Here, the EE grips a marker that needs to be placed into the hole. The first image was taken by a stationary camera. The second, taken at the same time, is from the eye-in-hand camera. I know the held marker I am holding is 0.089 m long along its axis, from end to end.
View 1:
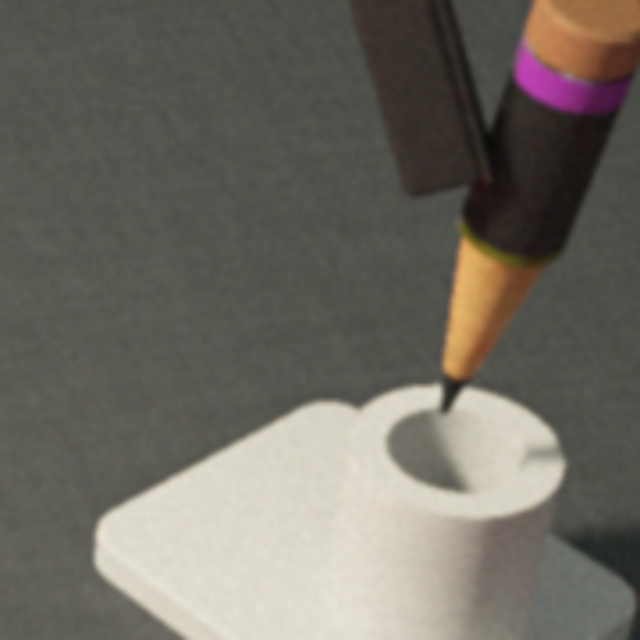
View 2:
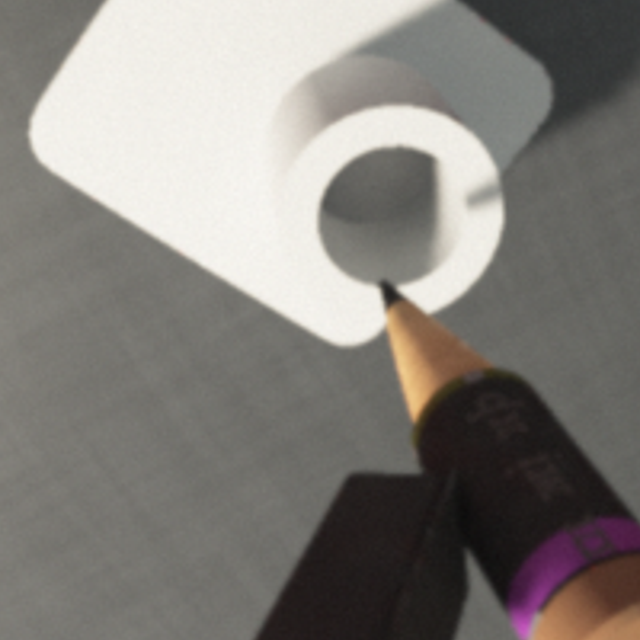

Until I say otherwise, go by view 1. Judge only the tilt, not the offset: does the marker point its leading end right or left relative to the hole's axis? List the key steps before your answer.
Leading end at (443, 411)
50 mm back along its center line: (525, 196)
If it were straight, that would be at (488, 178)
The difference has a component of 39.6 px right
At about 6.06 px/mm, that's 39.6 / 6.06 = 6.5 mm
Its rear end leans asin(6.5 / 50) = 7° that way, so its leading end points left
Answer: Left
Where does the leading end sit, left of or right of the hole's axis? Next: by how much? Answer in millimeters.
Left, 3.5 mm
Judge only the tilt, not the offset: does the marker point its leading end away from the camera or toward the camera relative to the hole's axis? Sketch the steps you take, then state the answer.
If it were straight, the marker would be seen about 54° from end-on
It's seen about 50° from end-on
Its rear end leans 54 - 50 = 4° toward the camera, so its leading end points away from the camera
Answer: Away
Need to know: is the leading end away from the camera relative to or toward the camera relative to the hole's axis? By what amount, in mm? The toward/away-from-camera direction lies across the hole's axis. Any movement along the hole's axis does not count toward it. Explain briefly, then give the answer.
View 1: leading end at (443, 411), hole at (455, 449)
View 2: leading end at (383, 285), hole at (392, 218)
Let g be the gap along the axis, d the offset away from view 1's camera, and s the offset to the right in view 1
s ≈ -3.5 mm
In view 1 it looks 6.4 mm out along the axis: 0.8 g + 0.6 d = 6.4
In view 2 it looks 9.1 mm out along the axis: 0.39 g - 0.82 d + 0.41 s = 9.1
Solving: g = 13.0 mm, d = -6.7 mm
Answer: Toward, 6.7 mm
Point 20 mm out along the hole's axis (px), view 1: (472, 363)
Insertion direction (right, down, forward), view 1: [0.00, 0.76, 0.64]
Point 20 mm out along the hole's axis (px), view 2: (414, 263)
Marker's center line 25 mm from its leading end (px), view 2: (434, 363)
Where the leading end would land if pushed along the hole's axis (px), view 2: (370, 254)
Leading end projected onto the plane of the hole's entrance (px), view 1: (432, 467)
